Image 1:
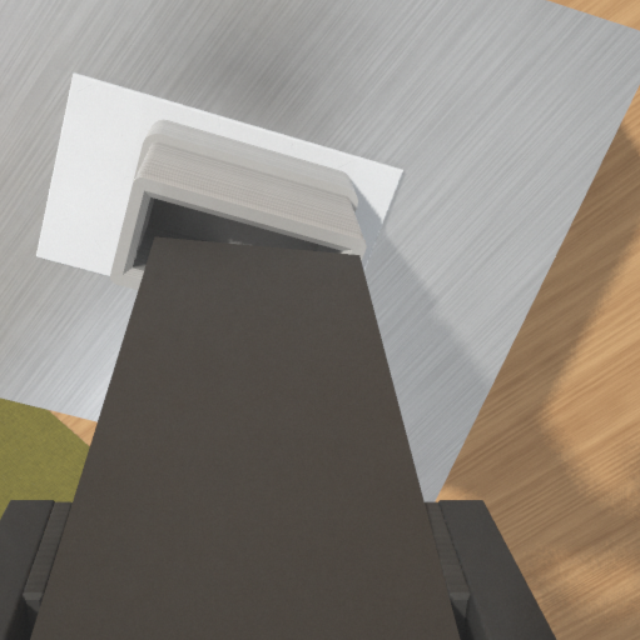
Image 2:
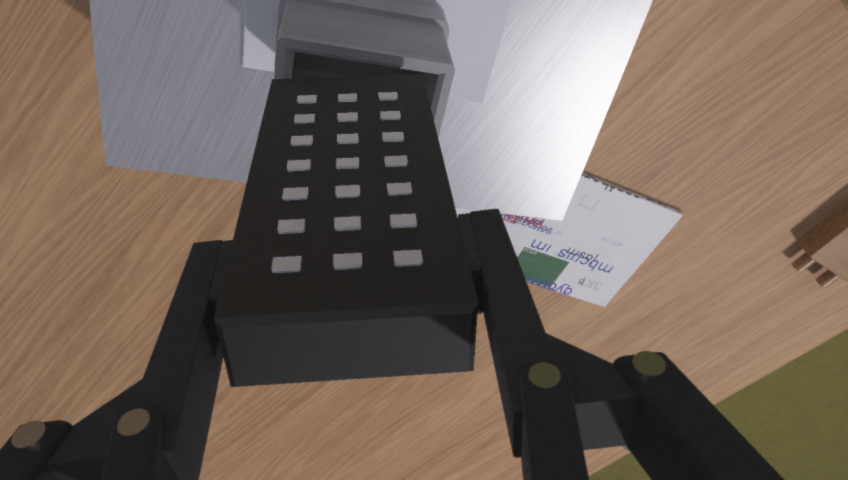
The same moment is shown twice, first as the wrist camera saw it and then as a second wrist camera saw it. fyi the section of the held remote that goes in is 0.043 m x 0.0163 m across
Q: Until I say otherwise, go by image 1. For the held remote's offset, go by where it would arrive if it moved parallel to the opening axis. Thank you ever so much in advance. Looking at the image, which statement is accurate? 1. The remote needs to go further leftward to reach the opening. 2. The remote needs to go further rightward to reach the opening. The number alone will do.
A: 1
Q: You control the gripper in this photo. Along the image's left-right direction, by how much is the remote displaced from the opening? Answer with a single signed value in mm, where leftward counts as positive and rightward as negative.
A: -3.8 mm
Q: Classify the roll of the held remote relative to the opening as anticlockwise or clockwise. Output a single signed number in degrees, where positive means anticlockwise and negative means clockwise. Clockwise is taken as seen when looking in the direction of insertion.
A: 11
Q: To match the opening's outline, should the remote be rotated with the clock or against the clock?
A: with
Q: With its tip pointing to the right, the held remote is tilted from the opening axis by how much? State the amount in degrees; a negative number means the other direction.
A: 1
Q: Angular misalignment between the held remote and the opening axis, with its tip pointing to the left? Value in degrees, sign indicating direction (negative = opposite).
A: -1
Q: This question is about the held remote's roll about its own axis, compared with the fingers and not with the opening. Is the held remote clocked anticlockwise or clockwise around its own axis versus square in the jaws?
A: clockwise
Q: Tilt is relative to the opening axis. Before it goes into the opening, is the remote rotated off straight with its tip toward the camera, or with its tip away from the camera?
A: It's rotated with its tip toward the camera.
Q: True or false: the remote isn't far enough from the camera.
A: False
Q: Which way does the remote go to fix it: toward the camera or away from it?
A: Toward the camera, 0.7 mm.
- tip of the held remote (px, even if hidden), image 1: (254, 278)
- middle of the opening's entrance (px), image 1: (236, 262)
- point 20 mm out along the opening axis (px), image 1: (235, 300)
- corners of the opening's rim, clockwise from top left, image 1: (149, 199), (343, 253), (318, 321), (131, 270)
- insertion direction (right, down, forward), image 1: [0.01, -0.40, 0.91]
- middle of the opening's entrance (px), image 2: (362, 92)
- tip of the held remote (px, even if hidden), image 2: (349, 101)
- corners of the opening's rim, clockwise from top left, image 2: (291, 53), (439, 76), (427, 127), (286, 107)
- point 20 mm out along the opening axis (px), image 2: (363, 123)
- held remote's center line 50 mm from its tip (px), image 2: (350, 188)
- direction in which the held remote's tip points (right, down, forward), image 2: [-0.09, -0.58, 0.81]
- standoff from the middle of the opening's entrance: 6.9 mm
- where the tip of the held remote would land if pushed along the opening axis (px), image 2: (349, 91)
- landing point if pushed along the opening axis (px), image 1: (253, 265)
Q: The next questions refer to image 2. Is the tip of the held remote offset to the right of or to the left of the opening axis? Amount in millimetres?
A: left, 3.9 mm
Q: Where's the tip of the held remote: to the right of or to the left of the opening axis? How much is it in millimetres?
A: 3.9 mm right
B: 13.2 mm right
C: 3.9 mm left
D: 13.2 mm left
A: C
